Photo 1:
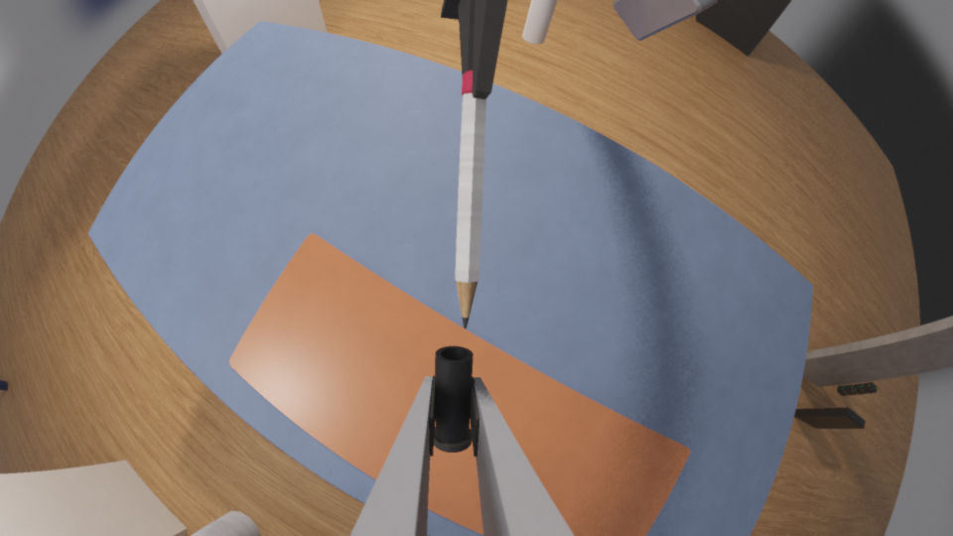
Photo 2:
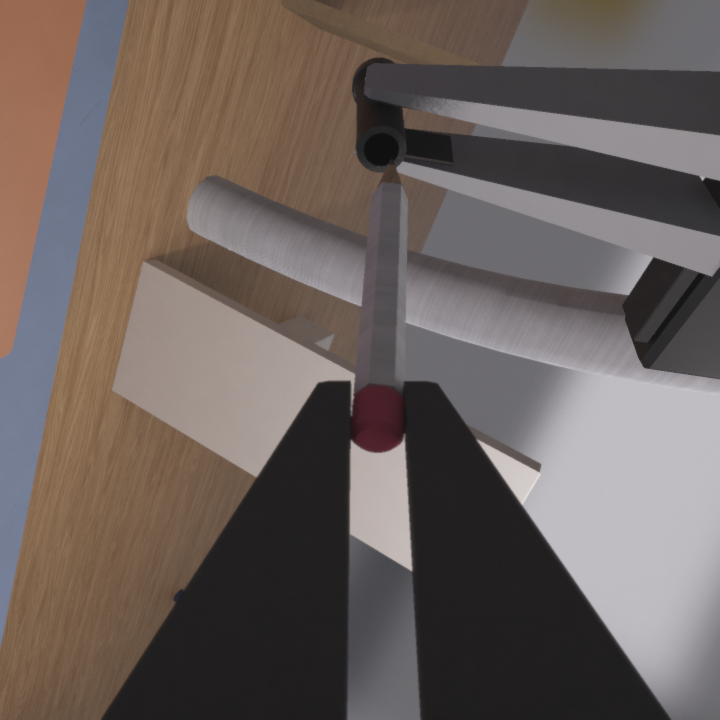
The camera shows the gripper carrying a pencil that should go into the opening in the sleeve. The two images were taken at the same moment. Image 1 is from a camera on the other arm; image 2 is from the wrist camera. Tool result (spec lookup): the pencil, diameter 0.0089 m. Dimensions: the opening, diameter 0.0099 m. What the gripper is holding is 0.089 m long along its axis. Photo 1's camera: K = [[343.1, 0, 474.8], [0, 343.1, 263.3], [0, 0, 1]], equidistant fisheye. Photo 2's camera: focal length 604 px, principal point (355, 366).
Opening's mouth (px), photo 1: (454, 354)
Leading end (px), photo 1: (465, 328)
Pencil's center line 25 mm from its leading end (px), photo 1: (467, 256)
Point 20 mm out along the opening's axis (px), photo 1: (455, 302)
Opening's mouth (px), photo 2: (381, 150)
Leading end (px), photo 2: (391, 160)
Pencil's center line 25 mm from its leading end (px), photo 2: (388, 215)
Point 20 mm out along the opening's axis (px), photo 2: (383, 190)
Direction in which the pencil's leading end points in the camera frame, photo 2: [0.07, -0.74, 0.67]
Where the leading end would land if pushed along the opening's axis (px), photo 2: (390, 139)
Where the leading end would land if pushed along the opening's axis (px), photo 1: (463, 356)
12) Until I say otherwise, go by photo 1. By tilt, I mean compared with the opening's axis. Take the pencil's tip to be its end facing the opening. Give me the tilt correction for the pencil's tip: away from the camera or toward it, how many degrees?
Away from the camera, 4°
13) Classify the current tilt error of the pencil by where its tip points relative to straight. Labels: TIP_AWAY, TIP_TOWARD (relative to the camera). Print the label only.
TIP_TOWARD
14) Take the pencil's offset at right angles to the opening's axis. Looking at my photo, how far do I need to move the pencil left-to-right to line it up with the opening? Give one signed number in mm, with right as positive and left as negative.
-4 mm
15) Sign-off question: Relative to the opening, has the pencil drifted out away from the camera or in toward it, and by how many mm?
In toward the camera, 2 mm
